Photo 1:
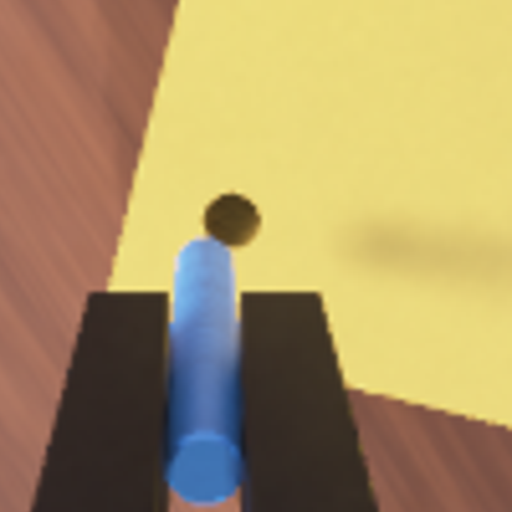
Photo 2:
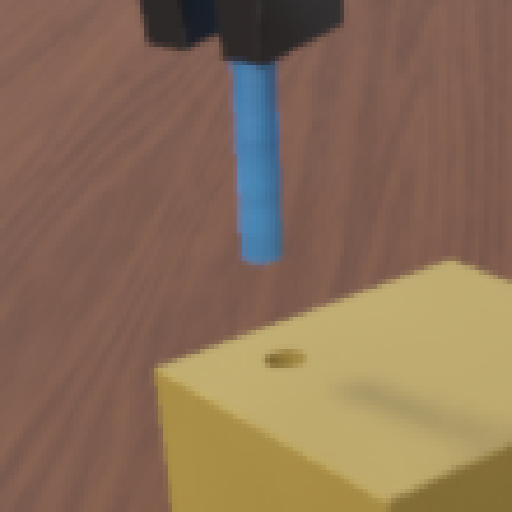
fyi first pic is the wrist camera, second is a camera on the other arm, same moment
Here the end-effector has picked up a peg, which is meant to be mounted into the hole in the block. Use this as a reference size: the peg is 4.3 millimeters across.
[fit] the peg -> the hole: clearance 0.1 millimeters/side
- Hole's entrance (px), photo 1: [231, 221]
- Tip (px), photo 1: [204, 264]
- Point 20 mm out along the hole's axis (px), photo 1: [224, 297]
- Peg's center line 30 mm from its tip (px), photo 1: [204, 407]
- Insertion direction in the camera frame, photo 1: [0.04, -0.33, 0.94]
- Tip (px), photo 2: [263, 257]
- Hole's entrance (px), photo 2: [285, 358]
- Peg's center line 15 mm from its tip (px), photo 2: [256, 113]
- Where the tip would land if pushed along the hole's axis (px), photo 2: [271, 356]
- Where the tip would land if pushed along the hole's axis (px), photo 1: [210, 224]
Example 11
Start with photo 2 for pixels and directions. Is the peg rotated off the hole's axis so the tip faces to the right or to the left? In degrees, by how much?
Left, 2°
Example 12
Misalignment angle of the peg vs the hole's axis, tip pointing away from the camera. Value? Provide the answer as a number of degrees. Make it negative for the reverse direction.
1
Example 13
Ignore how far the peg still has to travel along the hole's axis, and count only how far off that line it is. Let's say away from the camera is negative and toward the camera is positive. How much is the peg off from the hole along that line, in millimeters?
-1 mm
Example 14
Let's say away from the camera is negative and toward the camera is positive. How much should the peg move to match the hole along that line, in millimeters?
+1 mm
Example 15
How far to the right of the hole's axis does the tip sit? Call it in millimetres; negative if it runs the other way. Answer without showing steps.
-1
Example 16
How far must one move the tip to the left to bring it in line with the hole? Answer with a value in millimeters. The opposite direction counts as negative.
-1
